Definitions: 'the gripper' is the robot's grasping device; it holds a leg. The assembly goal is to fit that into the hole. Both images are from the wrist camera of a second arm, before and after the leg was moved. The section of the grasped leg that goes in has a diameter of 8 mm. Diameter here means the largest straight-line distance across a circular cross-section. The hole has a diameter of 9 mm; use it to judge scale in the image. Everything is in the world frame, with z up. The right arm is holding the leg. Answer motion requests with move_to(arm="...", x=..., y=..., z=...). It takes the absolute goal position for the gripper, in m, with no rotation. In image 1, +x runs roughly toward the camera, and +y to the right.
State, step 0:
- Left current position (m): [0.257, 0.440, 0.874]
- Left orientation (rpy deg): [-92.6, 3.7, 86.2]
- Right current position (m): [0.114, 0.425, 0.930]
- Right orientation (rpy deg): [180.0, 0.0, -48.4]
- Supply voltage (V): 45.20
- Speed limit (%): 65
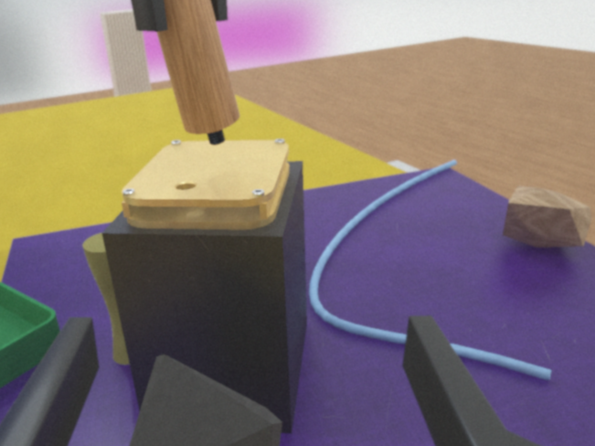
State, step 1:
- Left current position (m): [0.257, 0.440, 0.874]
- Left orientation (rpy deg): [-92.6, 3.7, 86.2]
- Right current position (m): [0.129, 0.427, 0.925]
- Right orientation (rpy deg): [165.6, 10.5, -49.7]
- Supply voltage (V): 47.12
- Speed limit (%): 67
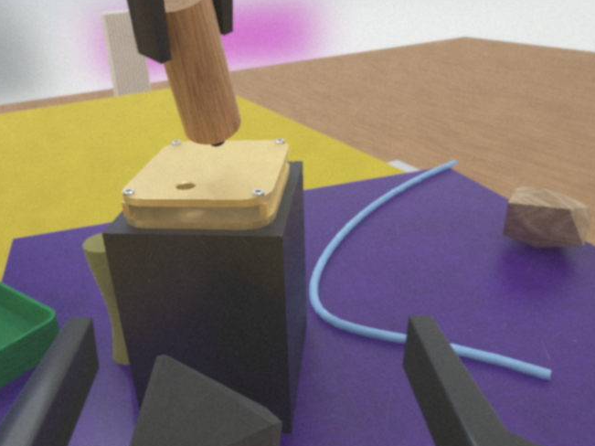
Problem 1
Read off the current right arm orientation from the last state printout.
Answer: [165.6, 10.5, -49.7]
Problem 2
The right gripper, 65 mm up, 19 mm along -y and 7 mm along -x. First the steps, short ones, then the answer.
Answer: Now at [0.129, 0.427, 0.925]
Move by [-0.007, -0.019, 0.065]
x: 0.129 - 0.007 = 0.122
y: 0.427 - 0.019 = 0.408
z: 0.925 + 0.065 = 0.990
So: move_to(arm="right", x=0.122, y=0.408, z=0.990)
